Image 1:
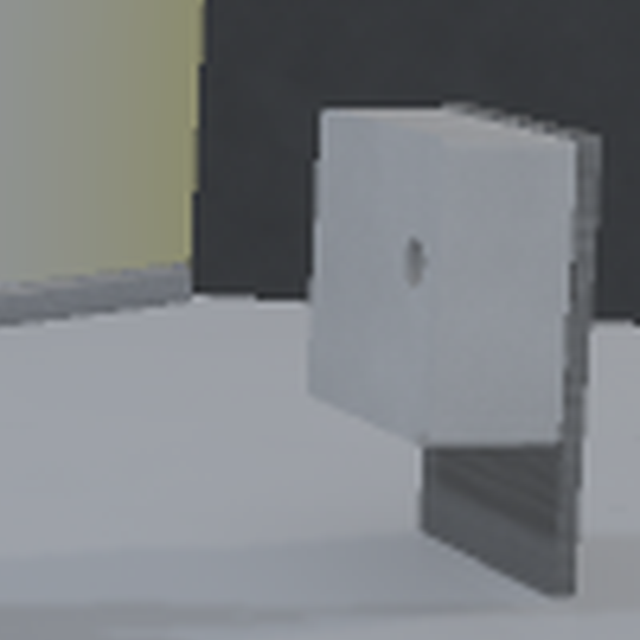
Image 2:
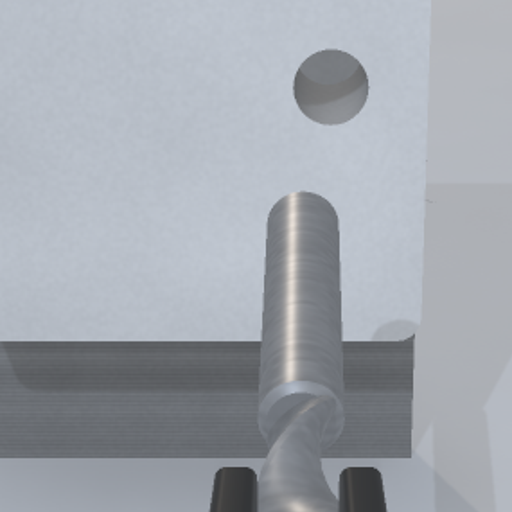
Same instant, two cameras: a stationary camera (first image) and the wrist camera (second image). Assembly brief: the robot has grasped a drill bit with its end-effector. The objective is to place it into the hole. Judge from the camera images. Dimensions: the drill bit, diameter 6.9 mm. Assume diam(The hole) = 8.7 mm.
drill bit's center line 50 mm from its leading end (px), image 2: [300, 500]
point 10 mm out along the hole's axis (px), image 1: [361, 262]
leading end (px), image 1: [188, 282]
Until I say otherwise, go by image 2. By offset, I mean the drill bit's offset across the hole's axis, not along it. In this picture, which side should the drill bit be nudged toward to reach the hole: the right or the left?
It should be nudged toward the right.
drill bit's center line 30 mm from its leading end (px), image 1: [20, 304]
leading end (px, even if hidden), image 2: [302, 222]
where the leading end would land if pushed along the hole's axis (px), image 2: [302, 122]
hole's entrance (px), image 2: [331, 87]
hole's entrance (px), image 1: [414, 263]
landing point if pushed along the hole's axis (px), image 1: [405, 283]
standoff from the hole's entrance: 4.0 cm
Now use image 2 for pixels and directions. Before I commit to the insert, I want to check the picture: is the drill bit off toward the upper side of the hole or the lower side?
It's off toward the lower side in the picture.
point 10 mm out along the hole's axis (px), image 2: [332, 107]
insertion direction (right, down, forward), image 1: [0.93, 0.01, 0.35]
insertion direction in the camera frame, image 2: [0.00, -0.44, 0.90]
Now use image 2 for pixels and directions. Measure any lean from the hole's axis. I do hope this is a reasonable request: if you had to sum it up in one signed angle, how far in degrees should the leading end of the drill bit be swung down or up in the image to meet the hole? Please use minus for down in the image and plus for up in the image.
-7°
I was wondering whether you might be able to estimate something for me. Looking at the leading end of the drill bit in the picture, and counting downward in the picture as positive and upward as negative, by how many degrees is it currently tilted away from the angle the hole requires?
-7°
